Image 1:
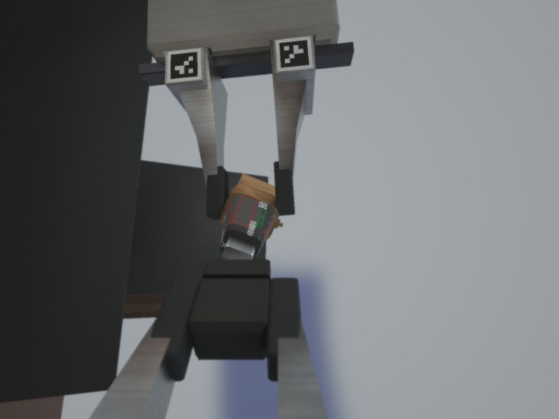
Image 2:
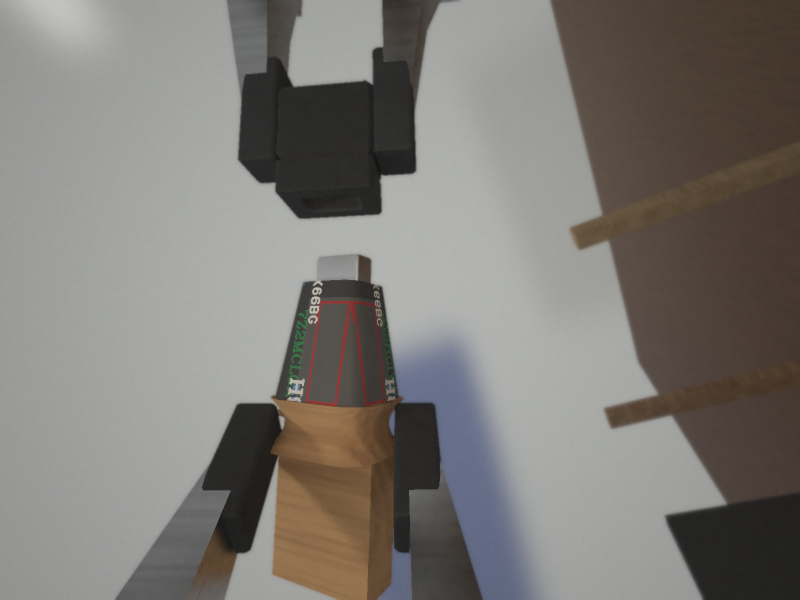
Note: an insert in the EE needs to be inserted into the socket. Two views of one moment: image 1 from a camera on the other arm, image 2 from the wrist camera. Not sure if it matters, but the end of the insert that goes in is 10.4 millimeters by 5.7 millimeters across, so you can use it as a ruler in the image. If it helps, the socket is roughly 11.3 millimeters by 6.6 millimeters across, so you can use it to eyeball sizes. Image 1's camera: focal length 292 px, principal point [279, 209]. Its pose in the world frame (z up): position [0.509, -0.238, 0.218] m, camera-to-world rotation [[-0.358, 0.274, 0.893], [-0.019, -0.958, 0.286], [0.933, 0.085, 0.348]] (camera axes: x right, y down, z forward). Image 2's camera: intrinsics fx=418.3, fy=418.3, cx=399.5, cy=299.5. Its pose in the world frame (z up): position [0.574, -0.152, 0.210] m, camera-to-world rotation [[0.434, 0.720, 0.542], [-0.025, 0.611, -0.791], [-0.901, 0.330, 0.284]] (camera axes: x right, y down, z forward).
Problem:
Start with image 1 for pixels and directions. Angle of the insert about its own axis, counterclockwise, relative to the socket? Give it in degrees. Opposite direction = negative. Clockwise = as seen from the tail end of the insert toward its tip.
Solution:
22

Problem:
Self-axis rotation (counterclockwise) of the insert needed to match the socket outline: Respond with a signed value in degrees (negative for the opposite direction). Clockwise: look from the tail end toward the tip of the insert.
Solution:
-22

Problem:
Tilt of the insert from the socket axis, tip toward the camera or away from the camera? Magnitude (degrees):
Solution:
toward, 5 degrees

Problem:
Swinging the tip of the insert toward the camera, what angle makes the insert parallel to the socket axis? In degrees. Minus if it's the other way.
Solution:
-5

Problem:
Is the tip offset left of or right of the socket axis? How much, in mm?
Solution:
left, 2.0 mm

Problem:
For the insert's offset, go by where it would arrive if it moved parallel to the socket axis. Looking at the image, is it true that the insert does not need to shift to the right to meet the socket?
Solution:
No

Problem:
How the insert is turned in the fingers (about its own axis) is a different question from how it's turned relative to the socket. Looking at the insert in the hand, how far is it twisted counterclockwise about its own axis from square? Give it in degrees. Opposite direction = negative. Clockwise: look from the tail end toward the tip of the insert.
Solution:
27

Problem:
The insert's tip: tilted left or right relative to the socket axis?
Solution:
left

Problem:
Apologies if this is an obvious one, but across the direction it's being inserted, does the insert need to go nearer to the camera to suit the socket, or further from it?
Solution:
nearer
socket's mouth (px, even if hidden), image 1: [240, 276]
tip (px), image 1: [237, 256]
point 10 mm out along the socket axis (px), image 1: [243, 254]
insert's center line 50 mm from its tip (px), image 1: [256, 197]
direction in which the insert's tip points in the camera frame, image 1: [-0.06, 0.45, -0.89]
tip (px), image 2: [344, 257]
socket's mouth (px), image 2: [331, 204]
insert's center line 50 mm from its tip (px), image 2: [333, 511]
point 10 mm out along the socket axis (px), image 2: [331, 250]
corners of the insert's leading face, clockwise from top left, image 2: [317, 256], [357, 253], [372, 258], [332, 261]
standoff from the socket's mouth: 11.1 mm
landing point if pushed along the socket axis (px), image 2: [344, 206]
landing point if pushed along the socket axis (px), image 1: [233, 279]
